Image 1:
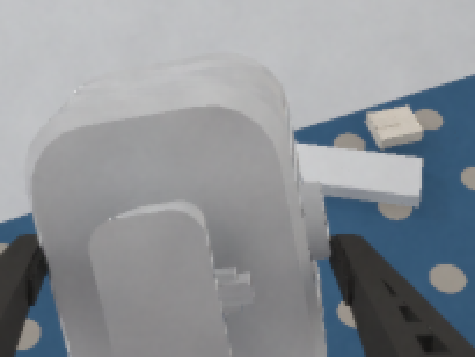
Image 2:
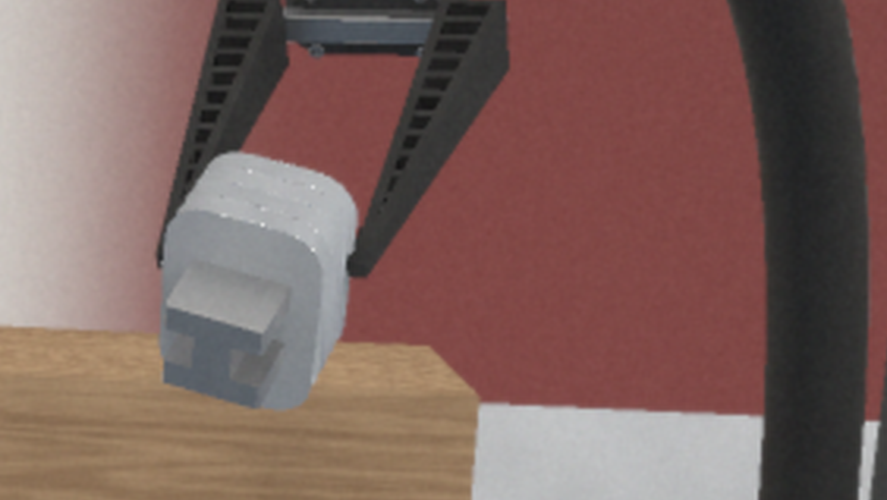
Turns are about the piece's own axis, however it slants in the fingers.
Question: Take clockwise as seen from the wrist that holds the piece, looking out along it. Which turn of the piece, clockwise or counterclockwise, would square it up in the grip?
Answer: clockwise
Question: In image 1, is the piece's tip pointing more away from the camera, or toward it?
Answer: away
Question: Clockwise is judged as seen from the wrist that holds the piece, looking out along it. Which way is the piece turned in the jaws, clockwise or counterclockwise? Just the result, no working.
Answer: counterclockwise
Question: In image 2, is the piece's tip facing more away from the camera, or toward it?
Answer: toward
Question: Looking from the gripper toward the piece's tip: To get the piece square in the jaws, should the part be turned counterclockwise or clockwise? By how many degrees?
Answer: 12° clockwise
